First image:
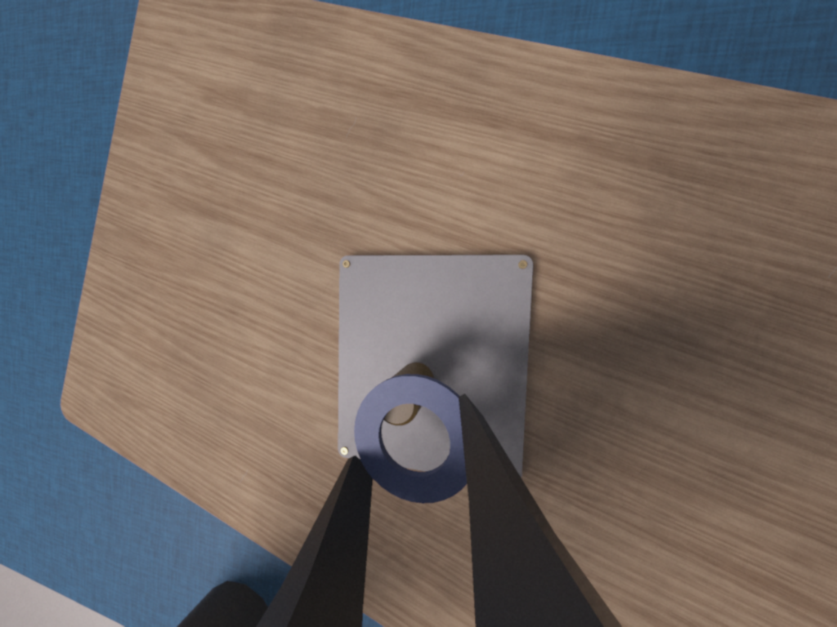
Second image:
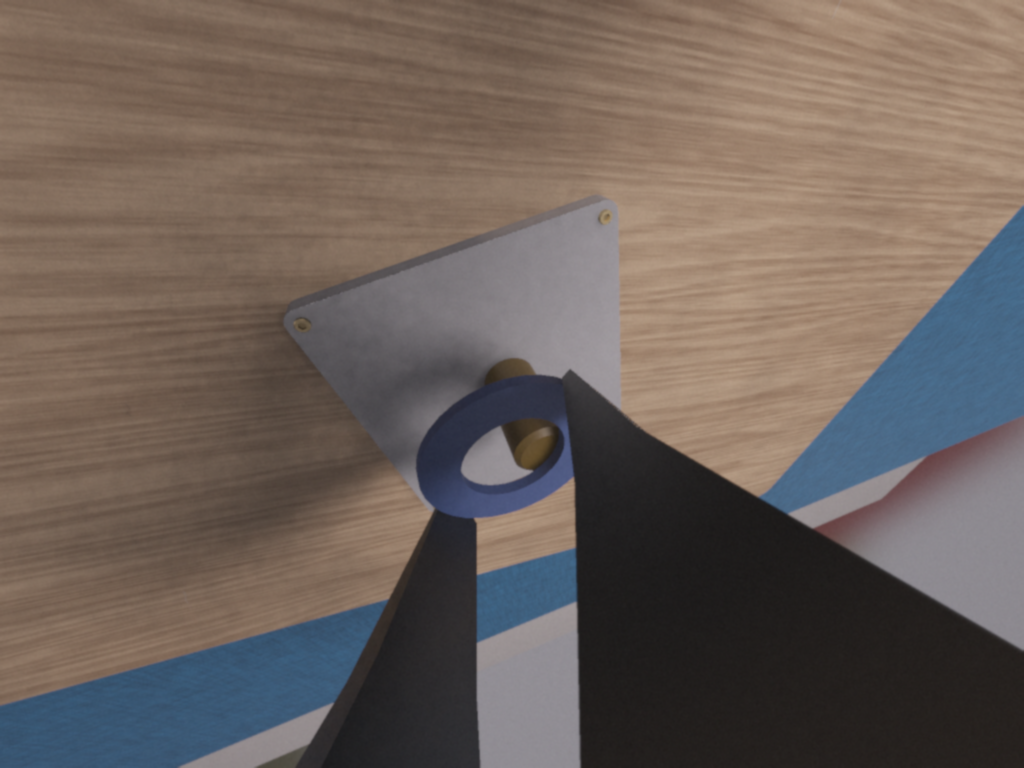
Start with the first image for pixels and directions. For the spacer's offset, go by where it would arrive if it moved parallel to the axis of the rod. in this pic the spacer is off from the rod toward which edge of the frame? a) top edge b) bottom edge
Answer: b
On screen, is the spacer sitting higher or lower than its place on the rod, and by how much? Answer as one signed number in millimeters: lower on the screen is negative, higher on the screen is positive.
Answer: -13.3 mm
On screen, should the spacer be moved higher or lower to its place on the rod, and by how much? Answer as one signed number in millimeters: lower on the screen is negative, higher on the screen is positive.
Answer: +13.3 mm
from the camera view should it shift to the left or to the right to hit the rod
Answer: to the left
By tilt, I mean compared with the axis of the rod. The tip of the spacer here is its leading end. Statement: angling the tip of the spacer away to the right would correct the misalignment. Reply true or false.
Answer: false
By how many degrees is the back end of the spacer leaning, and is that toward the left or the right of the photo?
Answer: 2°, toward the left.
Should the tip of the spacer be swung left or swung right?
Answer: It should be swung left.
